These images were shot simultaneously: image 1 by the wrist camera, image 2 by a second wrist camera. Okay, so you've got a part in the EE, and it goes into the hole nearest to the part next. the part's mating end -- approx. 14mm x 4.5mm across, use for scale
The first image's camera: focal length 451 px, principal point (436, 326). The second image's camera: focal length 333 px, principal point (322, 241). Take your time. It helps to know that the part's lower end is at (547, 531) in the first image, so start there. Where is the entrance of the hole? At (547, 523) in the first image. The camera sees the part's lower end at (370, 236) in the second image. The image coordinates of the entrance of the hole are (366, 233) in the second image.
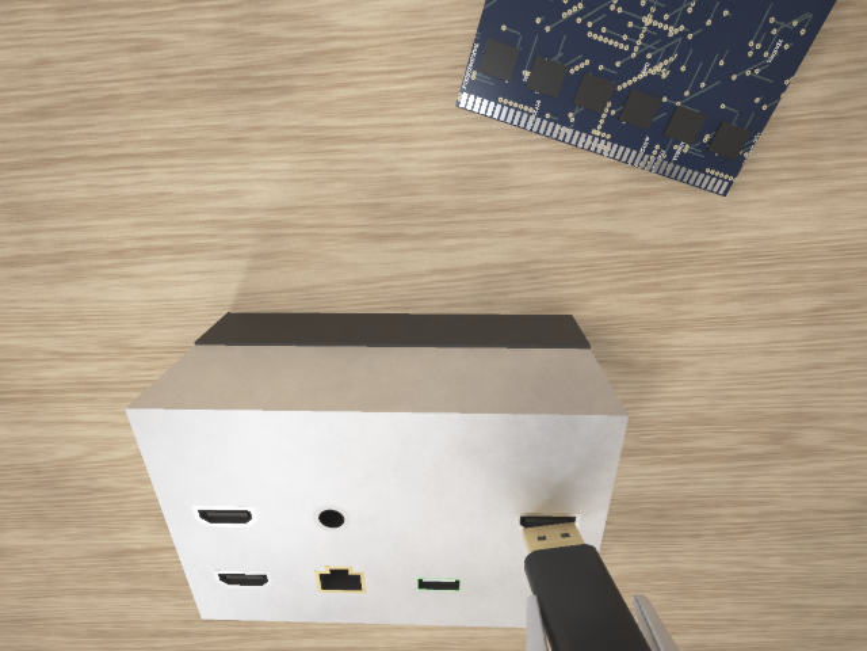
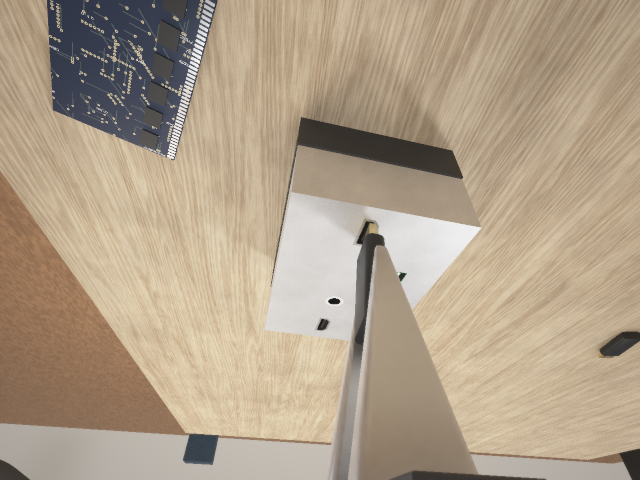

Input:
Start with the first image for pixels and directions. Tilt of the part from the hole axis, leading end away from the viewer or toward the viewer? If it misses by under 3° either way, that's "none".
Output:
Away
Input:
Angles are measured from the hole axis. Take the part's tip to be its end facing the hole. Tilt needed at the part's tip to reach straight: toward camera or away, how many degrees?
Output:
Toward, 4°
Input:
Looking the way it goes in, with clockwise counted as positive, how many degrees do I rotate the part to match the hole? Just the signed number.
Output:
+3
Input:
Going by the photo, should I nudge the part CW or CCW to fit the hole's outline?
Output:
Nudge it 3° CW.
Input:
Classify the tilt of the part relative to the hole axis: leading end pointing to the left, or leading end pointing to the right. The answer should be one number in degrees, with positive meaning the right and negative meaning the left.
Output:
-9
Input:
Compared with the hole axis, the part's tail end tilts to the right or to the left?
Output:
Right
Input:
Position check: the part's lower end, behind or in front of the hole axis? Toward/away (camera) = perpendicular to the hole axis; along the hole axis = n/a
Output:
Behind
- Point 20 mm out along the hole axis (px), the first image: (564, 595)
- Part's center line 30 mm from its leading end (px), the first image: (596, 641)
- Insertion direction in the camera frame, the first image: [0.03, -0.43, 0.90]
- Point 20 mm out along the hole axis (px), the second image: (369, 270)
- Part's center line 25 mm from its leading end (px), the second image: (370, 277)
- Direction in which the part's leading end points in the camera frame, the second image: [0.11, -0.64, 0.76]
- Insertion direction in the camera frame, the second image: [0.03, -0.75, 0.66]
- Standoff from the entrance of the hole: 1 mm
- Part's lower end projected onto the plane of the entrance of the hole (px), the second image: (370, 234)
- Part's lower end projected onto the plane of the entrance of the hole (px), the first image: (546, 527)
